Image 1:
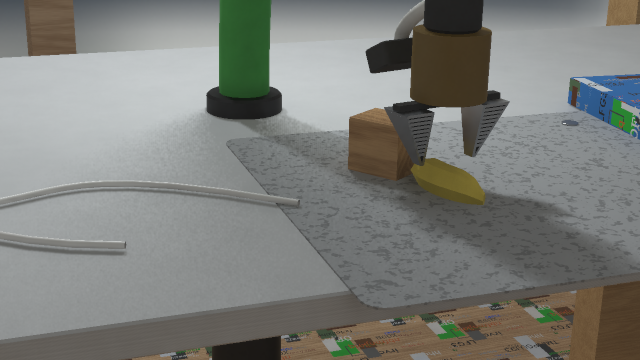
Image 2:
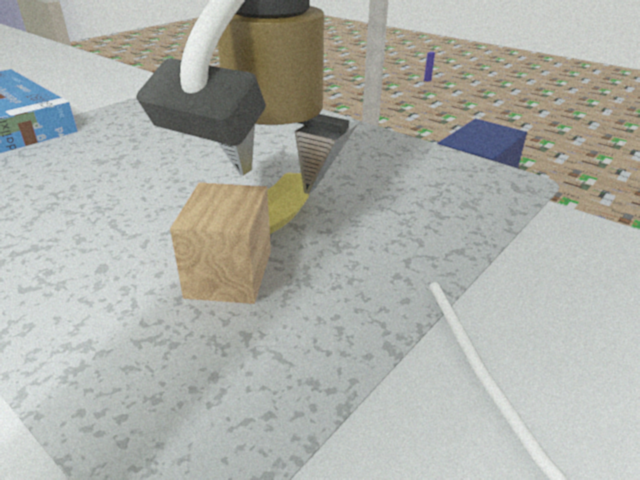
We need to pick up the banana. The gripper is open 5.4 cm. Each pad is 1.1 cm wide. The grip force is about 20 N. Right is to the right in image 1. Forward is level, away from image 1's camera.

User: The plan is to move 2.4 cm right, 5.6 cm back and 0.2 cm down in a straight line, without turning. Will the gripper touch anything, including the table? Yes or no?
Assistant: No
